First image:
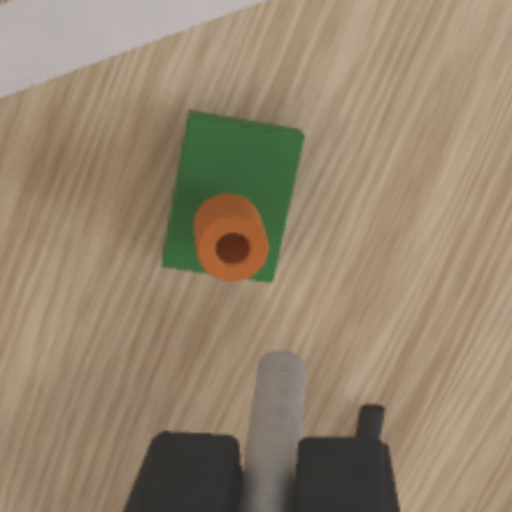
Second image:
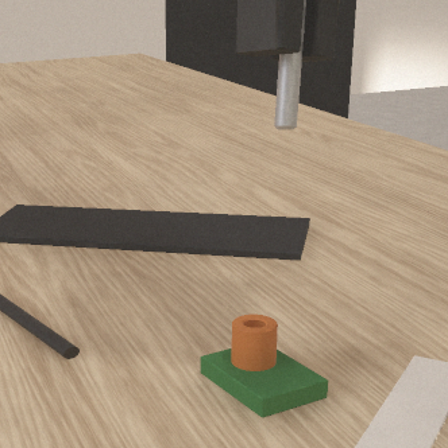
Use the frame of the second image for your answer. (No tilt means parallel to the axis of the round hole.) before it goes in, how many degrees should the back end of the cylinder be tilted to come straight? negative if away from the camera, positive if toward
+14°
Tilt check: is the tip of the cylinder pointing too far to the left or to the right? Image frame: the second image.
left
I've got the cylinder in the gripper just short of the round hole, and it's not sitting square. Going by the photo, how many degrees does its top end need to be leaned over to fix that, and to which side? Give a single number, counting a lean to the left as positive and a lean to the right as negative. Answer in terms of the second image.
2°
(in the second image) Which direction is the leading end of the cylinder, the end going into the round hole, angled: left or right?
left
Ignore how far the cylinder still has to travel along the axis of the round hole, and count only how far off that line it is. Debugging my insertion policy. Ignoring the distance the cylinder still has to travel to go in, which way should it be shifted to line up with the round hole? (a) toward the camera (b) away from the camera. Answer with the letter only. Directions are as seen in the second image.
b
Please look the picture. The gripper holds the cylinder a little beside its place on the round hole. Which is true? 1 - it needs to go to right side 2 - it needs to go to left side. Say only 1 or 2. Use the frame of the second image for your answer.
2
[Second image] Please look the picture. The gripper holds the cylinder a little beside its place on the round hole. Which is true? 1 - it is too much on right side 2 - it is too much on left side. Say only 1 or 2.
1
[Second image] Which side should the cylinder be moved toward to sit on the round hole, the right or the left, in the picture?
left
